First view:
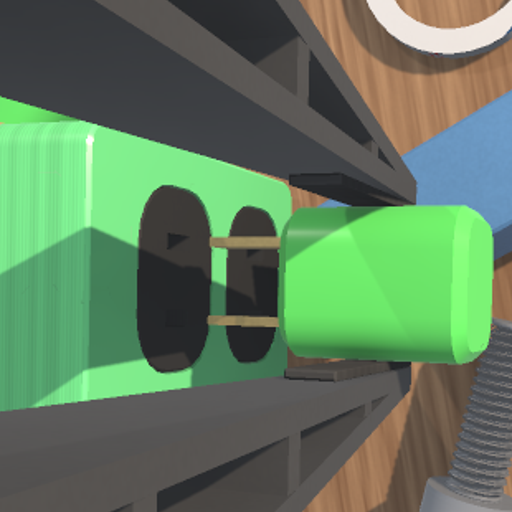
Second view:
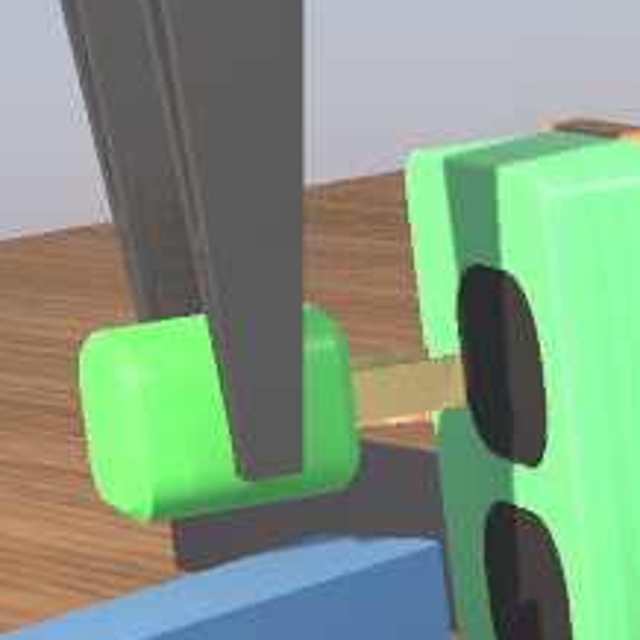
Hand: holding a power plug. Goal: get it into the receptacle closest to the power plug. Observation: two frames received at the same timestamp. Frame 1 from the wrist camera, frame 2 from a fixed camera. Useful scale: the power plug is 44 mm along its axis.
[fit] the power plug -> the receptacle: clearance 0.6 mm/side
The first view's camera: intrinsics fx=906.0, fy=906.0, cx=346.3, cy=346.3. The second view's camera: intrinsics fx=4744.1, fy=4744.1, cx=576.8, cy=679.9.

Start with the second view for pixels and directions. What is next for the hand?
It's lined up and straight, so guide it straight in.
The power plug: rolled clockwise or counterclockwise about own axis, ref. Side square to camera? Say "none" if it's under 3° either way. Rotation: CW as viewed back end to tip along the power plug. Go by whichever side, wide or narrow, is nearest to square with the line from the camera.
Clockwise
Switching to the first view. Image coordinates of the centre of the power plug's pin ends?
(215, 281)
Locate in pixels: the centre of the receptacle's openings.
(178, 280)
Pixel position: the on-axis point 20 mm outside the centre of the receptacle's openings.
(287, 283)
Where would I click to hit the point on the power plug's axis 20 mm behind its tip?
(328, 283)
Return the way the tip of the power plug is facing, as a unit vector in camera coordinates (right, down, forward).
[-0.94, -0.04, 0.33]
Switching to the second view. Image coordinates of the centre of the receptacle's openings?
(500, 366)
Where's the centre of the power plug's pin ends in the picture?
(446, 373)
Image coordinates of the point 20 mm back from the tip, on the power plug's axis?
(295, 398)
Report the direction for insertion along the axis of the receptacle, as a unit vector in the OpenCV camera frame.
[0.93, -0.18, 0.33]
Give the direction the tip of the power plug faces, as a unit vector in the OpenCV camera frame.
[0.93, -0.17, 0.34]
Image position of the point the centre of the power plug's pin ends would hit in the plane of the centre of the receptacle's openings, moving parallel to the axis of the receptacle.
(500, 365)
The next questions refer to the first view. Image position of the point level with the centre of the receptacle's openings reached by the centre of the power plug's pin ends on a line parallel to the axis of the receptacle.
(177, 280)
